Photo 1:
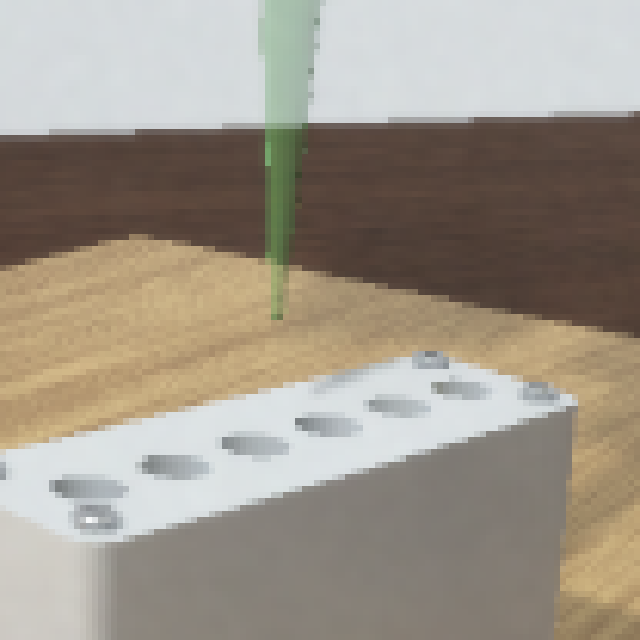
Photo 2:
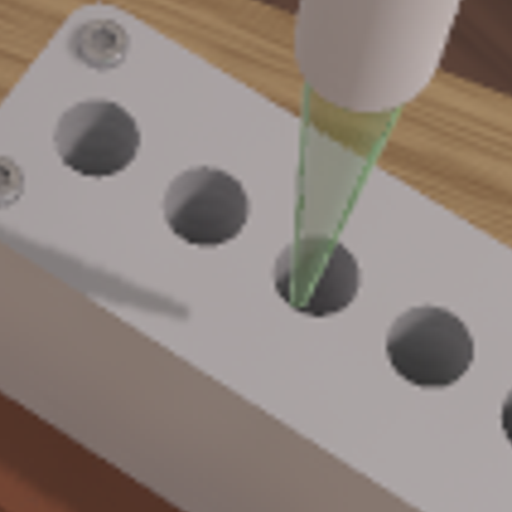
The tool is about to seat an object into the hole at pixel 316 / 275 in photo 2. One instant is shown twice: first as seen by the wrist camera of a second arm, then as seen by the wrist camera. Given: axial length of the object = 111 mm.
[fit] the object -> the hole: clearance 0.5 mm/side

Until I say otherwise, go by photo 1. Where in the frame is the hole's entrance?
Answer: [329, 425]
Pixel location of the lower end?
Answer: [277, 318]
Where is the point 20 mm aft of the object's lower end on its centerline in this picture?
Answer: [283, 177]
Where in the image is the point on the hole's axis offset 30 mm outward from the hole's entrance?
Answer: [344, 216]
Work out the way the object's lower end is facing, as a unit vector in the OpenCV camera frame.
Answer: [-0.06, 0.99, 0.09]
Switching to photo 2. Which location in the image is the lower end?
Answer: [298, 300]
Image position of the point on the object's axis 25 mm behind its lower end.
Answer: [327, 189]
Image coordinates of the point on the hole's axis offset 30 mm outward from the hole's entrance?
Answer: [366, 138]
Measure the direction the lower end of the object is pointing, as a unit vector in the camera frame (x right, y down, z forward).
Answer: [0.00, 0.23, 0.97]
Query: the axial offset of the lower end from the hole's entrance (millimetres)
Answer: 13 mm
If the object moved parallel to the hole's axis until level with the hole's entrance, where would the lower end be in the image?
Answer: [280, 351]
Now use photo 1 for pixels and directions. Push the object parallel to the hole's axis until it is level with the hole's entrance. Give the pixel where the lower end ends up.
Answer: [271, 409]
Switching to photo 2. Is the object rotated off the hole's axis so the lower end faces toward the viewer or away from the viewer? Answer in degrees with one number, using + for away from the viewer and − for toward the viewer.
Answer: 3
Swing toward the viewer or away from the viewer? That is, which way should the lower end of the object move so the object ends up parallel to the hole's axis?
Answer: toward
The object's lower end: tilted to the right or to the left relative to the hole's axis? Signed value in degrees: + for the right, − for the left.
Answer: 2
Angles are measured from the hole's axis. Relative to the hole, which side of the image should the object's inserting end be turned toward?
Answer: Left
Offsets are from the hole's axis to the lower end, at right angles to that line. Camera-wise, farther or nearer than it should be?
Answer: Nearer
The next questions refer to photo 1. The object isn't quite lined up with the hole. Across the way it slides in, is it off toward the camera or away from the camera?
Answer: away
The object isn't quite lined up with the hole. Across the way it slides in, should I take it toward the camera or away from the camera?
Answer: toward
